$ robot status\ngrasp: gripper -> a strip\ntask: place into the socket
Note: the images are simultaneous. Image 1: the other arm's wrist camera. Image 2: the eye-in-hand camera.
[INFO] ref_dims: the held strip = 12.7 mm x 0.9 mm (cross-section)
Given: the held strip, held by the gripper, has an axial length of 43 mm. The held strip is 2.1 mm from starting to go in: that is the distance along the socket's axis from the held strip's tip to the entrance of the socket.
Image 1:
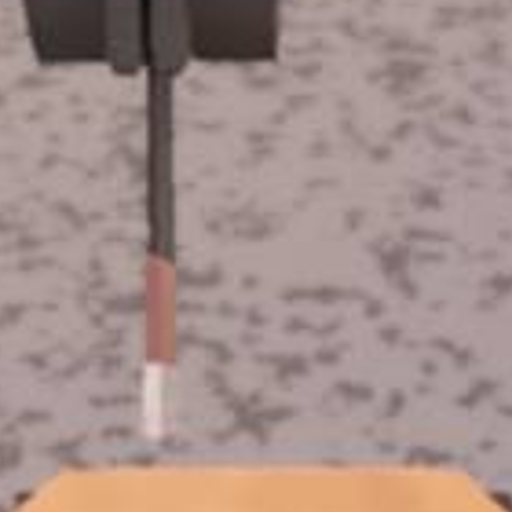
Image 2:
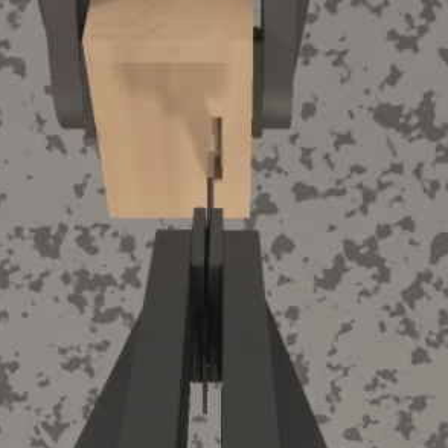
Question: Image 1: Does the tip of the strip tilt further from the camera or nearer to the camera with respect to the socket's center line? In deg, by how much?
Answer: 1.6° further
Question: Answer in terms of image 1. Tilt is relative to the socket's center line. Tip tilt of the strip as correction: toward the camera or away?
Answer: As correction, the tip should be tilted 1.6° toward the camera.
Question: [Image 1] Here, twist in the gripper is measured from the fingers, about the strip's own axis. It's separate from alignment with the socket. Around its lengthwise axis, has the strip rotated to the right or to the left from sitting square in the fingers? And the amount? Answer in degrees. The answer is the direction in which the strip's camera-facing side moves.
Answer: 0.0°
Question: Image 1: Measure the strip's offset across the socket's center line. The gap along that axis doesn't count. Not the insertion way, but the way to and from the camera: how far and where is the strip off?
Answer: 1.4 mm too far from the camera
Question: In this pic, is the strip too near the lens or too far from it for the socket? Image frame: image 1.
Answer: Too far
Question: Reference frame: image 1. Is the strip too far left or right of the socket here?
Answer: right
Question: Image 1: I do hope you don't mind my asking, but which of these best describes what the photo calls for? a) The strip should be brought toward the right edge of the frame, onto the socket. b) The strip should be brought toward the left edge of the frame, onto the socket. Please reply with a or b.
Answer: b
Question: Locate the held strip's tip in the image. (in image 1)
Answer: [162, 434]
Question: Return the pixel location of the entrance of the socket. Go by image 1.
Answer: [145, 470]
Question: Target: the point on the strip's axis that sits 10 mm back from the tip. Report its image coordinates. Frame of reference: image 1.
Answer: [161, 263]
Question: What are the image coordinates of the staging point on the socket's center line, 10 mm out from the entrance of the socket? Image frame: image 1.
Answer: [144, 298]
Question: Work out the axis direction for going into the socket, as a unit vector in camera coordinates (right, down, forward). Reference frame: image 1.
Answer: [0.00, 1.00, 0.08]
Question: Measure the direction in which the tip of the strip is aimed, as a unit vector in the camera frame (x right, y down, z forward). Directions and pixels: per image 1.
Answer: [0.00, 0.99, 0.11]
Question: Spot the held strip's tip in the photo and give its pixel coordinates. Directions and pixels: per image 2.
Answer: [211, 166]
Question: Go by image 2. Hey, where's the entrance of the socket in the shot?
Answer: [217, 150]
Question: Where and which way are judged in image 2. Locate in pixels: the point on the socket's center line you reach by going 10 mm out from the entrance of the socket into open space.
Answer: [216, 193]
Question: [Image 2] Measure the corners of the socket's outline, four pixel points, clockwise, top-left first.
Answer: [212, 118], [221, 118], [222, 181], [213, 181]
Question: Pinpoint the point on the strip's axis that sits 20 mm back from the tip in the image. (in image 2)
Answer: [208, 255]
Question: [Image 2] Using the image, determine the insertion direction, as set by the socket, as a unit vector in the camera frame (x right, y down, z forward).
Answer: [0.00, -0.76, 0.65]
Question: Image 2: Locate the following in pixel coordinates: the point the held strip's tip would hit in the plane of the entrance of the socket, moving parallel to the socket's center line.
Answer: [211, 157]
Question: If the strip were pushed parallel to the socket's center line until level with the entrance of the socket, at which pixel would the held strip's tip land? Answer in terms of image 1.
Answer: [162, 470]
